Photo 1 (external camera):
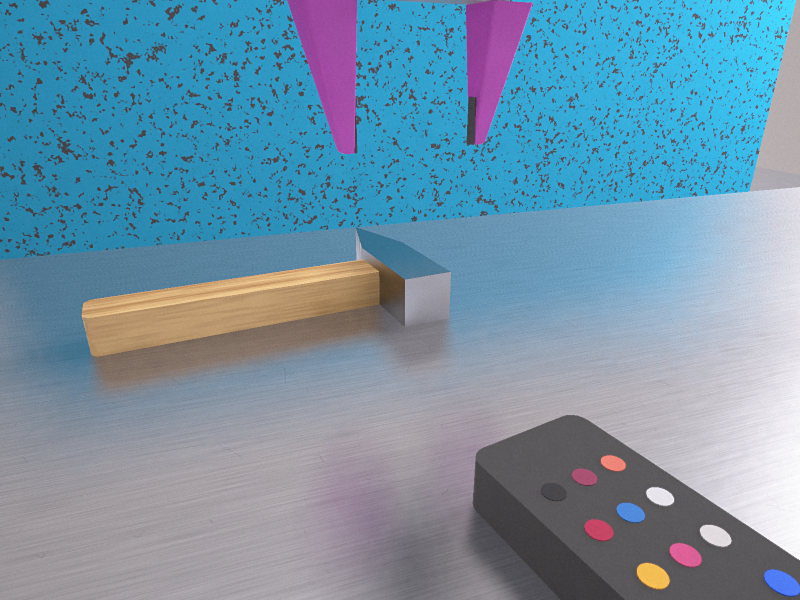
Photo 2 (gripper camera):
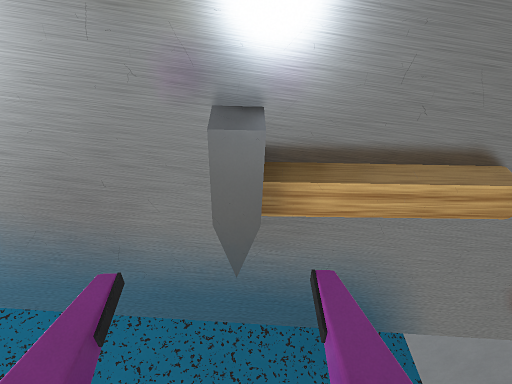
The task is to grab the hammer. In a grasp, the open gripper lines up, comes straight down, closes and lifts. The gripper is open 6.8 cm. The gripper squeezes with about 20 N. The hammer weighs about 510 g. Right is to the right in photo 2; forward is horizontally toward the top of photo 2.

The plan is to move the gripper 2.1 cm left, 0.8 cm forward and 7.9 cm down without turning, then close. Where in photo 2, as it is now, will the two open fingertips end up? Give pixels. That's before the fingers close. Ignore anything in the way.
(123, 148) and (251, 146)

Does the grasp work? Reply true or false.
false

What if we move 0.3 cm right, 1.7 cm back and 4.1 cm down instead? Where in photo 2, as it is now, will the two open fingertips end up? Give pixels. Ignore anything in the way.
(162, 231) and (300, 229)

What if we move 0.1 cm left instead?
(121, 277) and (308, 274)

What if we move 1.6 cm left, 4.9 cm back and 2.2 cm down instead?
(126, 305) and (262, 302)

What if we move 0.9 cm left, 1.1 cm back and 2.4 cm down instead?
(124, 251) and (279, 248)

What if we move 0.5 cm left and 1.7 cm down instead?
(123, 243) and (292, 241)

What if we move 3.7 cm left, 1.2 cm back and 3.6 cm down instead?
(70, 234) and (217, 232)

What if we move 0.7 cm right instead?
(142, 277) and (329, 274)
